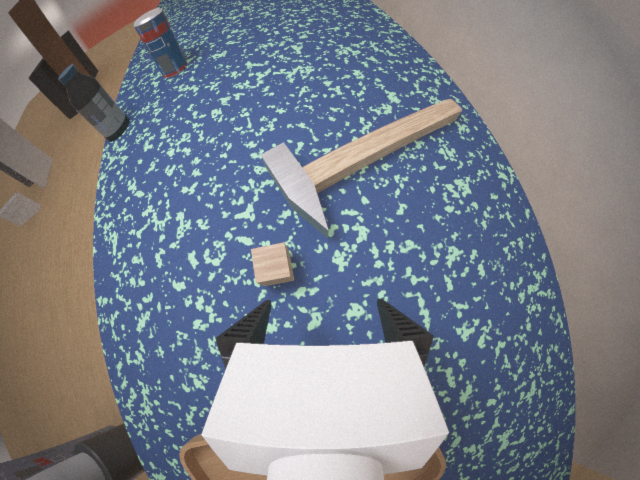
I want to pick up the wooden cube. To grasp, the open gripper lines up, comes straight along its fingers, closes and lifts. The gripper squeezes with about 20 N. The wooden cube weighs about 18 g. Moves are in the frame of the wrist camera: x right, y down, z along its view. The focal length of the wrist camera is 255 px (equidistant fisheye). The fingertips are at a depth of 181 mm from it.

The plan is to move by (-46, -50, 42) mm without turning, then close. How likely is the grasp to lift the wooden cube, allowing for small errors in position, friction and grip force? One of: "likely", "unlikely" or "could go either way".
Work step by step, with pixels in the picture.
Open fingertips: (230, 235) and (315, 234)
Their height above the table: 33 mm
Way in: clear.
Between the pads: nothing. They close 4 mm to the side of it.
Answer: unlikely
